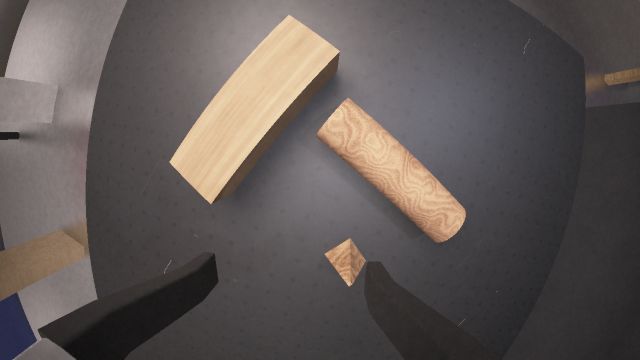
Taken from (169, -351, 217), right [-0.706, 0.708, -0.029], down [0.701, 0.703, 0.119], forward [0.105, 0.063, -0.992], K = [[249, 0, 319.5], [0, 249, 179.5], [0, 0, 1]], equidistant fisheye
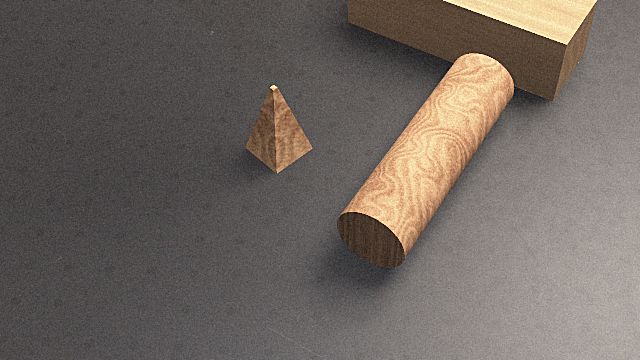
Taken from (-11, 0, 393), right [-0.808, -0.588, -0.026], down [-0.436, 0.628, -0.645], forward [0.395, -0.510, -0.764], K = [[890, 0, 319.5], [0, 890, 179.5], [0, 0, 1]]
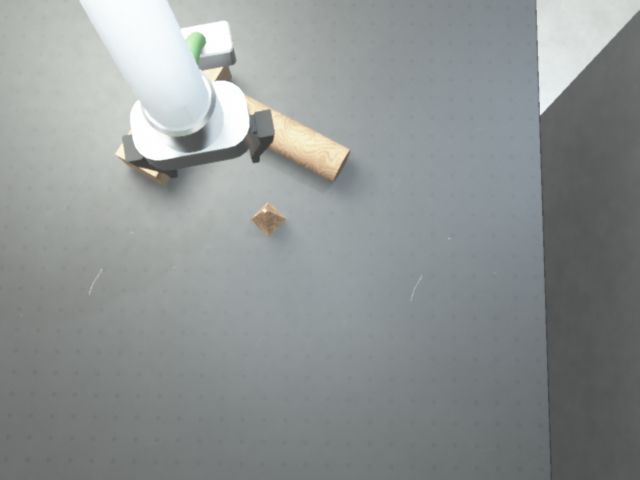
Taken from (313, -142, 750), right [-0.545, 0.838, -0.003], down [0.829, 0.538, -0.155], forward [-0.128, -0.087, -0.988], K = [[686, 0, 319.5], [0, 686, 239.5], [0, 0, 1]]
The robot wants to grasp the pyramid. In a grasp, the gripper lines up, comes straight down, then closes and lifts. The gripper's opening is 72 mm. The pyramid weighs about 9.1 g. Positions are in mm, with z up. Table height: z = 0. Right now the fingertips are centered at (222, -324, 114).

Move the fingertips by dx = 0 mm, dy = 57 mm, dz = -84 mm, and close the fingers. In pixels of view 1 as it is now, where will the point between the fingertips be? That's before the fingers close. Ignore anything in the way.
(353, 269)

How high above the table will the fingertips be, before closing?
30 mm

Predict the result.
It's held firmly, and lifts cleanly.
